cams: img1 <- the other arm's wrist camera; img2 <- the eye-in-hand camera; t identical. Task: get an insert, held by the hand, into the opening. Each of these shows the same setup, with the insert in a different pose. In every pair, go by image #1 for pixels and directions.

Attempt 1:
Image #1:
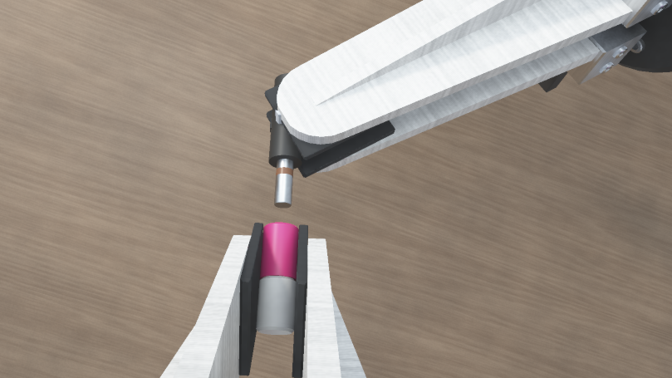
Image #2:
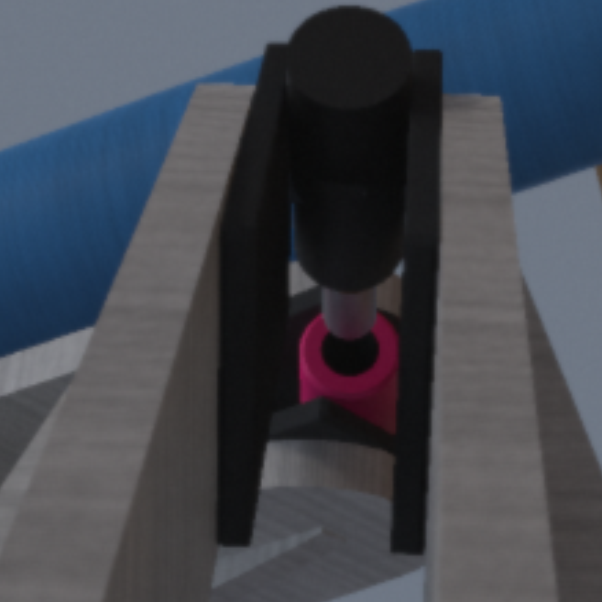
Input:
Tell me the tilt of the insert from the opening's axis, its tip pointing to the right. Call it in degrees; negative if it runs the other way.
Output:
0
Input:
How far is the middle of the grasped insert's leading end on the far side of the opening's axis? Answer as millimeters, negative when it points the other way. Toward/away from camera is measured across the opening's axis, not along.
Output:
0
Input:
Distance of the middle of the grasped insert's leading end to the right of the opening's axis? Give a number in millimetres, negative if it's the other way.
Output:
0
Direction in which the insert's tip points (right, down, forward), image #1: [-0.04, 0.91, -0.42]
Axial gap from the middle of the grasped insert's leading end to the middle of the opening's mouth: 6 mm

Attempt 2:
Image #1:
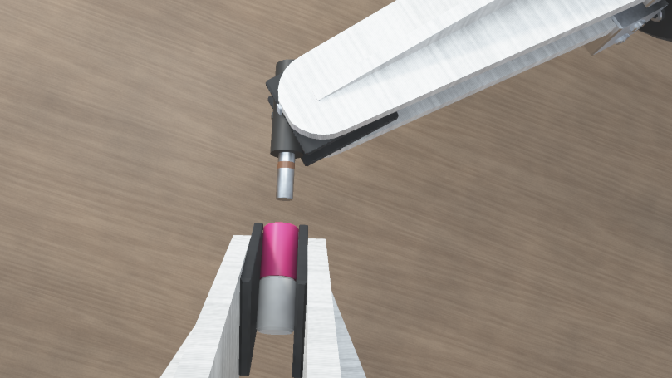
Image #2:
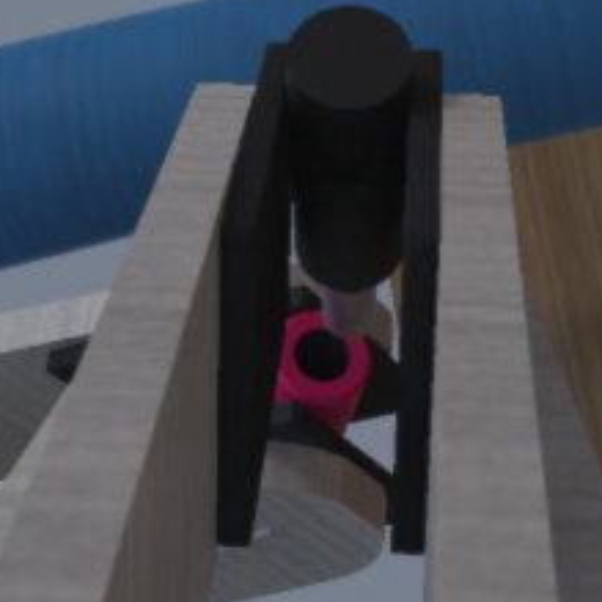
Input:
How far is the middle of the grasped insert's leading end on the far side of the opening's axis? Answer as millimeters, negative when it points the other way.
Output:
1
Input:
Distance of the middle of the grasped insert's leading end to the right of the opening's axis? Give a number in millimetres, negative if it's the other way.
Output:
0
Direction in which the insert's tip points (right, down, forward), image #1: [-0.05, 0.97, -0.25]
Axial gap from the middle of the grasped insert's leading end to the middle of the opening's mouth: 8 mm
